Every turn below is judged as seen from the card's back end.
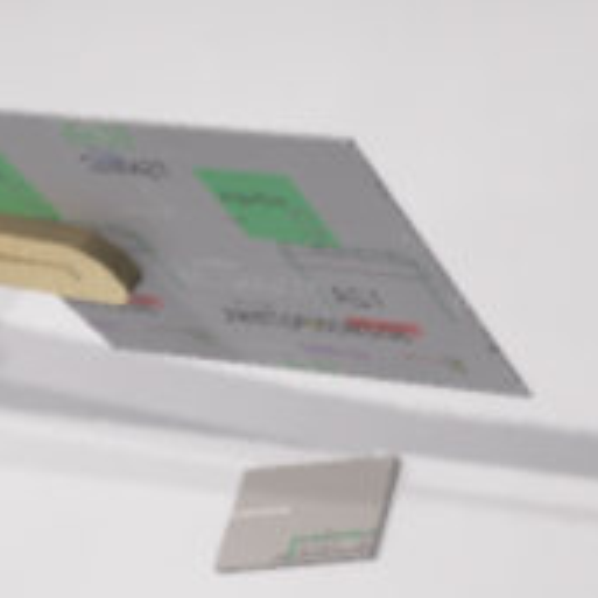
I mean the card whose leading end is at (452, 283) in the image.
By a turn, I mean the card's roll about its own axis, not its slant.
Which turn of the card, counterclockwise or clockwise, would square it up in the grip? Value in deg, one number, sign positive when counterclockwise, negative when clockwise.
3

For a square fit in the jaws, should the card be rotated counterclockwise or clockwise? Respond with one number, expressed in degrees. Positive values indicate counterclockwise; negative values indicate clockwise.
3
